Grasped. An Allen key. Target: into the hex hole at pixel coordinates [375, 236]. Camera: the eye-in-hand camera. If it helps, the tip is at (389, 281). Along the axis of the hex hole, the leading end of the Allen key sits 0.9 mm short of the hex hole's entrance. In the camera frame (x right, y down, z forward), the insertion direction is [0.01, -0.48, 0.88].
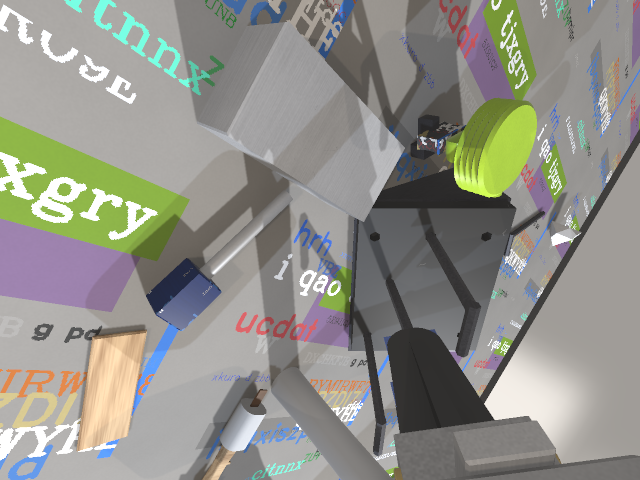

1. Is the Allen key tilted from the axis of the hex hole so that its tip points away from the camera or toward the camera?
Away

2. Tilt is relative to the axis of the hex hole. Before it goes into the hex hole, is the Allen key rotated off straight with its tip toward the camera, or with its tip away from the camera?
It's rotated with its tip away from the camera.
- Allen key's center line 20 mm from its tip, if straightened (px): (396, 306)

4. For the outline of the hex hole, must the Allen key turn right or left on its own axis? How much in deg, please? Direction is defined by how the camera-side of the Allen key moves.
Can't tell exactly from this view: somewhere between 23.0° left and 6.0° right. A closer look or another angle would help.

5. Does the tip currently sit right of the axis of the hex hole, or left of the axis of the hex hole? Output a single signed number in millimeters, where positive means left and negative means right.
-0.8

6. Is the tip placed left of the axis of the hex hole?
No
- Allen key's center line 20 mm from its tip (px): (397, 302)

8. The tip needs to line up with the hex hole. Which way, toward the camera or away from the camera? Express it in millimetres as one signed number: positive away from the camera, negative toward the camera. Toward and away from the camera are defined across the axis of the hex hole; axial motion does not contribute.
-28.0
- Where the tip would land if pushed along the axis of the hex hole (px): (389, 280)
